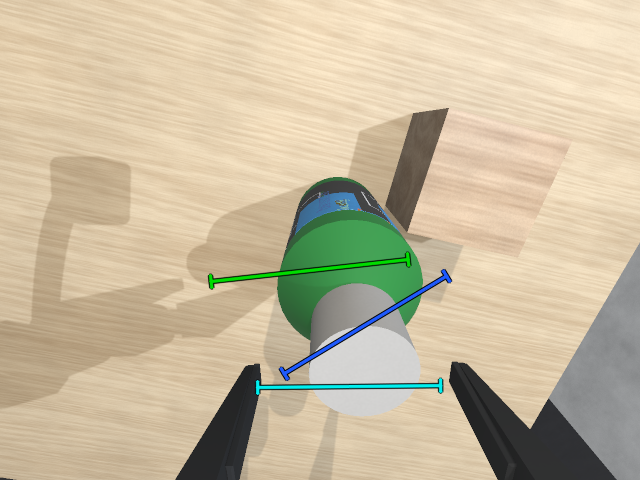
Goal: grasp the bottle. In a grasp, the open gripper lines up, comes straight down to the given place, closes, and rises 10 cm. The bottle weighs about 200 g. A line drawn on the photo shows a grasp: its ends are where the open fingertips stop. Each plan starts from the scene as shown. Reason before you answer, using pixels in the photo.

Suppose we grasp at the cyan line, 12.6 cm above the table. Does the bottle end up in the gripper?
Open fingertips: (257, 387) and (440, 385)
Way in: clear.
Between the pads: nothing. They close 0.6 cm to the side of it.
Answer: No.

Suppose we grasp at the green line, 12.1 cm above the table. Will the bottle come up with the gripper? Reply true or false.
Open fingertips: (211, 281) and (408, 259)
Way in: clear.
The fingers overlap it by 2.7 cm from their tips.
They only catch its edge, so the first finger pushes it aside.
Answer: false
